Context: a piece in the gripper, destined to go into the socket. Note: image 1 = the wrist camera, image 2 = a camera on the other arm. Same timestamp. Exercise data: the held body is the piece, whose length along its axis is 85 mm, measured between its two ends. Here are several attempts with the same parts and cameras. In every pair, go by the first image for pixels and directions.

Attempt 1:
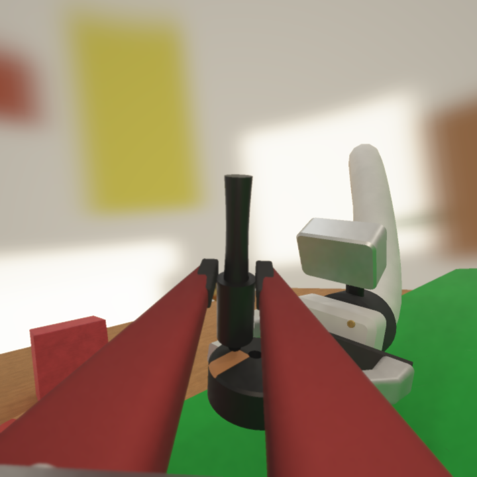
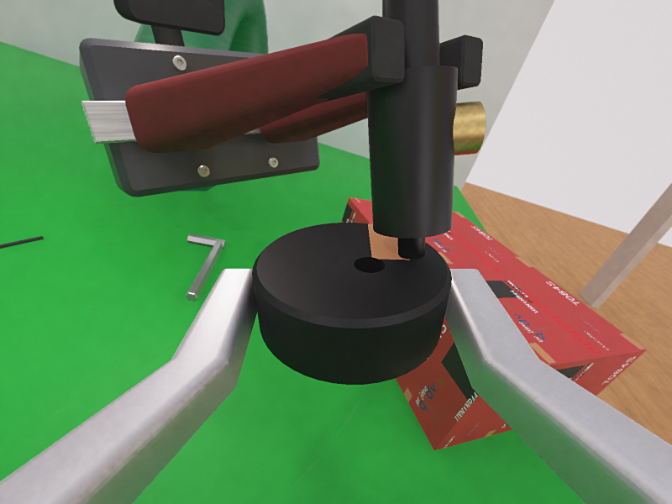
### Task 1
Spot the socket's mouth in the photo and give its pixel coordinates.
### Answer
(255, 354)

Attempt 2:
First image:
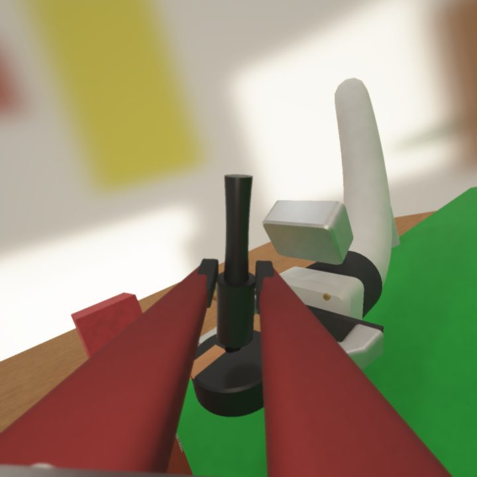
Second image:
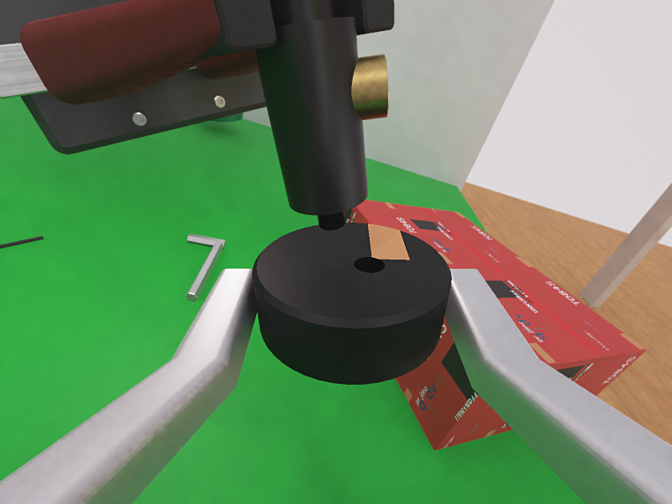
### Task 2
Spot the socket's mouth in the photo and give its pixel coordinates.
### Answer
(231, 348)

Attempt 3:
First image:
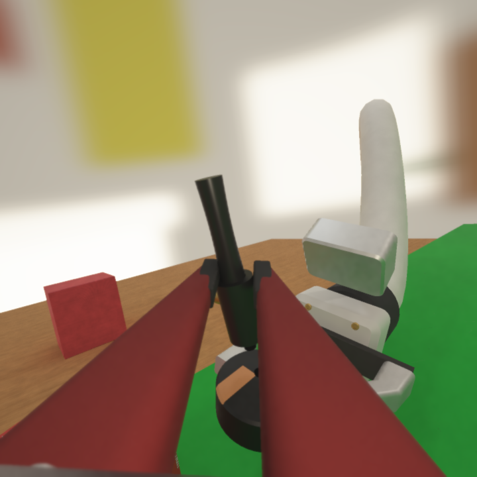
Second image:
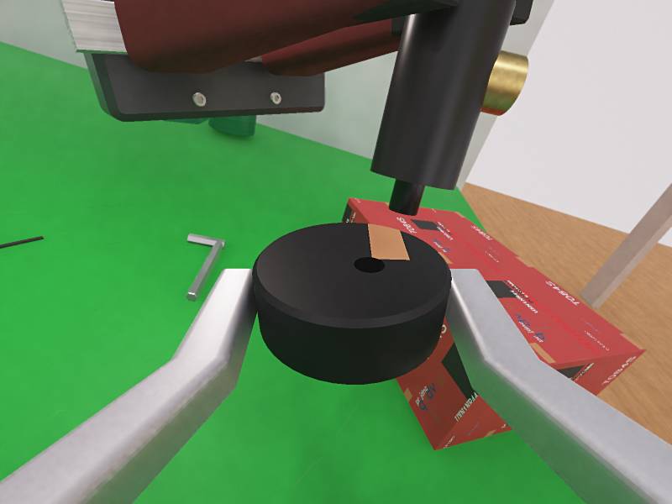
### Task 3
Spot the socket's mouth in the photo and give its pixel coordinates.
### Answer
(261, 372)

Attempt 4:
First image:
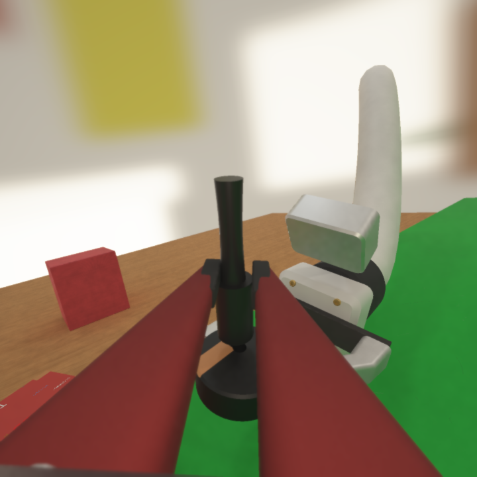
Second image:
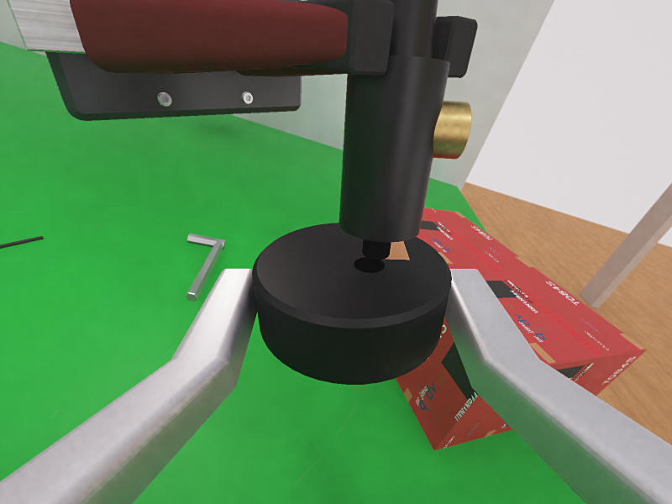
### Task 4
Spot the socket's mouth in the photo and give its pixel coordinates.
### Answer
(239, 347)
